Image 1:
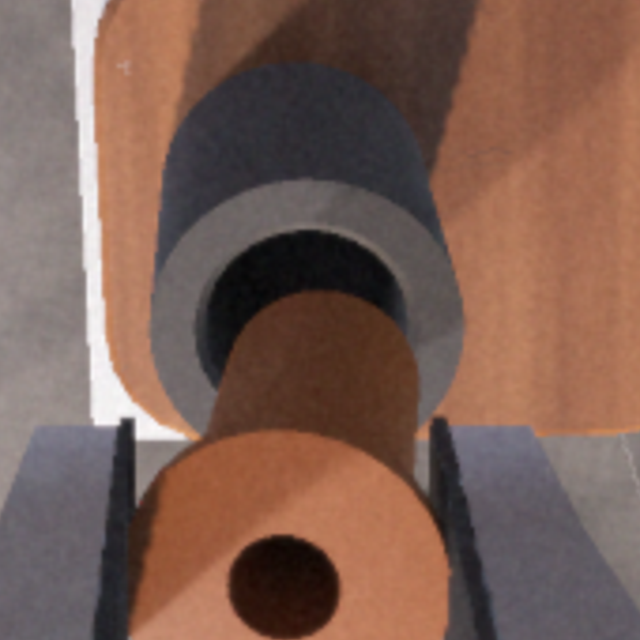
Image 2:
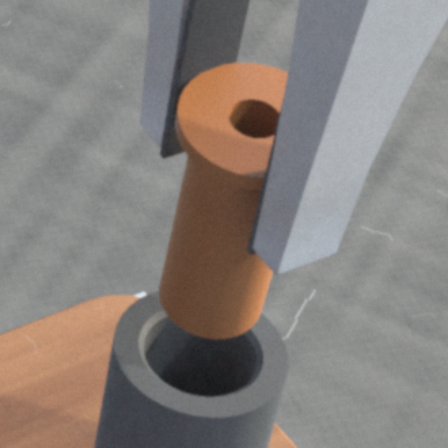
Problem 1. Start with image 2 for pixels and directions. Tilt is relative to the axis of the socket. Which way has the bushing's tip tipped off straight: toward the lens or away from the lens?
Away from the lens, by 7.2°.
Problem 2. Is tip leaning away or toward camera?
away
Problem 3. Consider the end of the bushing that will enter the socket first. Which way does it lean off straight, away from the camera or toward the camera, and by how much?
Away from the camera, 7.2°
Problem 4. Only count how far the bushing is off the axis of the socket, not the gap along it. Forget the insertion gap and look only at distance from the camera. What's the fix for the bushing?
Move it toward the camera.
